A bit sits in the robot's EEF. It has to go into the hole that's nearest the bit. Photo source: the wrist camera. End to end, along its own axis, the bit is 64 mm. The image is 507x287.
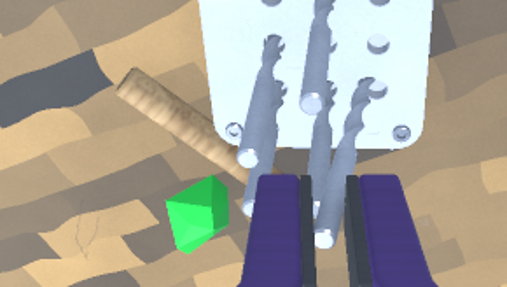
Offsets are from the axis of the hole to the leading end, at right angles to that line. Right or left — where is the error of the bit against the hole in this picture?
Left
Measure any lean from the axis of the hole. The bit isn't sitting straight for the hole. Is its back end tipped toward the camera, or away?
Toward
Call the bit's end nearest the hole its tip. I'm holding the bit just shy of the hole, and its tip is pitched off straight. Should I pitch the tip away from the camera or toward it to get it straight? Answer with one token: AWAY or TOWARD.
TOWARD
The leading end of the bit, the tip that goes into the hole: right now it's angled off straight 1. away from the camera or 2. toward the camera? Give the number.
1
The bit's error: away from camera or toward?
Toward the camera.
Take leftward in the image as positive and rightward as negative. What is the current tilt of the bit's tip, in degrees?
-7°
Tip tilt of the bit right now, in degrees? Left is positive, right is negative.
-7°
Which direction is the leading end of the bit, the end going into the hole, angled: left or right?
right
